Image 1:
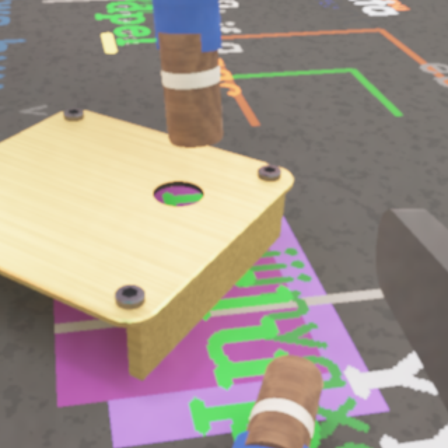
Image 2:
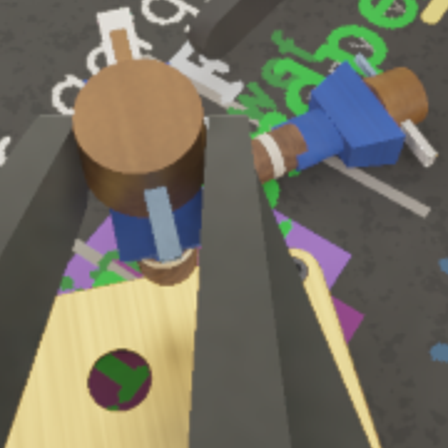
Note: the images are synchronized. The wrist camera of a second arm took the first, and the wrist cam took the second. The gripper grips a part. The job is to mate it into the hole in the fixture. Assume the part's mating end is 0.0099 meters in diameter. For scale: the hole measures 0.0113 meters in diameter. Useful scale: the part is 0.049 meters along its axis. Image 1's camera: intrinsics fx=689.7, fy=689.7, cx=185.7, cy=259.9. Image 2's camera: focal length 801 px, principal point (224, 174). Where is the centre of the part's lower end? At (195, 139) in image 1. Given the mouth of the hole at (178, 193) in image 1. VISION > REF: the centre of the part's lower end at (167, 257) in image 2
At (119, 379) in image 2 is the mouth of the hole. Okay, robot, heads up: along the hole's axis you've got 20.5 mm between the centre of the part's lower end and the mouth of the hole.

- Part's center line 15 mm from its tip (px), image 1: (189, 54)
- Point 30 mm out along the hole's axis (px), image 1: (178, 57)
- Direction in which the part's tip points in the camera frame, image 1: [0.08, 0.87, 0.48]
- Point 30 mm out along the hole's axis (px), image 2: (101, 312)
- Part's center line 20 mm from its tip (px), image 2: (158, 213)
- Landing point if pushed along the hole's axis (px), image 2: (172, 307)
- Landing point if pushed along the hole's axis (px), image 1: (194, 233)
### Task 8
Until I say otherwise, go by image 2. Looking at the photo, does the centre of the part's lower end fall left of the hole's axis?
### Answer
No
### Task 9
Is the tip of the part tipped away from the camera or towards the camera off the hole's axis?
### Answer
Away
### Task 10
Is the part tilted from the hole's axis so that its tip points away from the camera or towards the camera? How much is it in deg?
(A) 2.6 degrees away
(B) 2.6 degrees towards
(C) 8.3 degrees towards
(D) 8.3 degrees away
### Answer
D
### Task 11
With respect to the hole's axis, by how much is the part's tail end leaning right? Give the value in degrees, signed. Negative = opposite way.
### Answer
-3.0
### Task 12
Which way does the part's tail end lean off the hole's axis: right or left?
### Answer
Left
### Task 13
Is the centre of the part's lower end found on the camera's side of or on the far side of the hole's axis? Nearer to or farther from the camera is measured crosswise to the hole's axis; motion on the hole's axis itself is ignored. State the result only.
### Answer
Far side
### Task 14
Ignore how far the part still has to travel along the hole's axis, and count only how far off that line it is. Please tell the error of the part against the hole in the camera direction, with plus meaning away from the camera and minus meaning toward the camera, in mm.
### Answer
+11.4 mm
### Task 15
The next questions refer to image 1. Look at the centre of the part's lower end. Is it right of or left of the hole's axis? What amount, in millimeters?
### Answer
3.3 mm right
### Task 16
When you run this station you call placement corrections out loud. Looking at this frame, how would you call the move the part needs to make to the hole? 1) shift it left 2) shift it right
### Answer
1
